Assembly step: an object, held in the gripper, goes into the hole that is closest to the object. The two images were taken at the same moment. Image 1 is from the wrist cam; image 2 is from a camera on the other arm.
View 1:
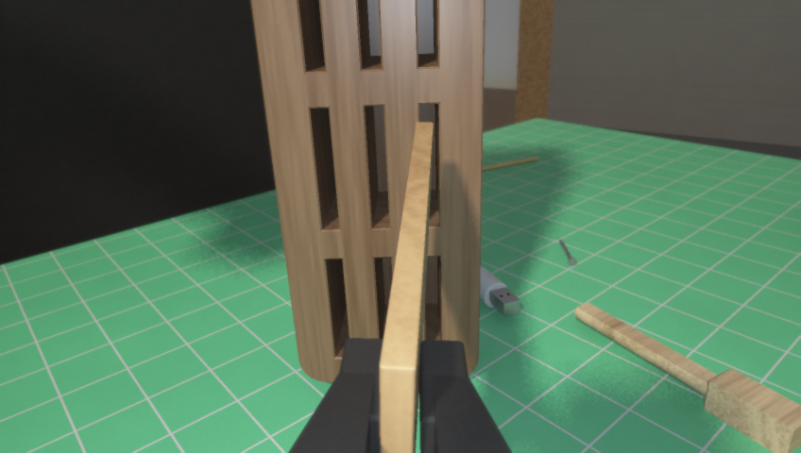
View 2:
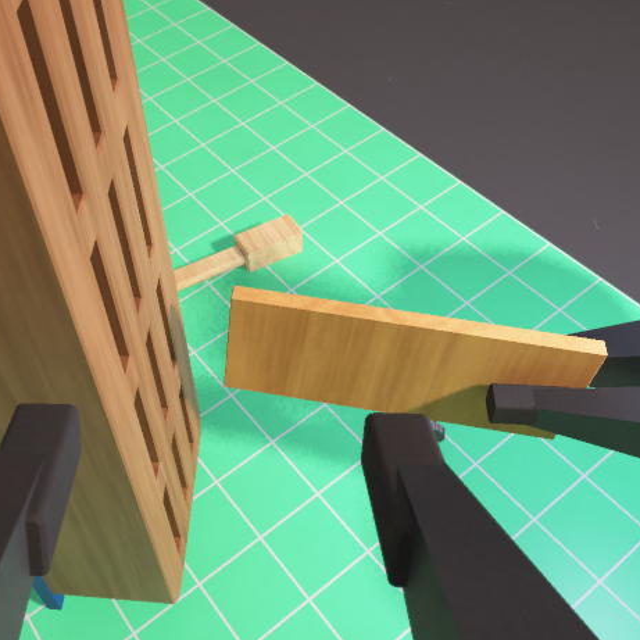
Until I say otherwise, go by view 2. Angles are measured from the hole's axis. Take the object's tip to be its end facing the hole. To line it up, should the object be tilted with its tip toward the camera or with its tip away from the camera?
Tilt it 3° with its tip away from the camera.
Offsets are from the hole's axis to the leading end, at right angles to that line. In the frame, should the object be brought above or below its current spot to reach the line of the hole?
Above
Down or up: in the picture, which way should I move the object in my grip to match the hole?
up
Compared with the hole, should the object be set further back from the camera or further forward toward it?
Further back
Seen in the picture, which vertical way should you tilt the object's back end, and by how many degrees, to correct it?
Up, 7°
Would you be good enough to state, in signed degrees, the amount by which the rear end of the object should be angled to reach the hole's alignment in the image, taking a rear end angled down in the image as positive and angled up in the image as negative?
-7°
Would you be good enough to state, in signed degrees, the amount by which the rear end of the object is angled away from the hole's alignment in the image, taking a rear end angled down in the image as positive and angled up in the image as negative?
+7°
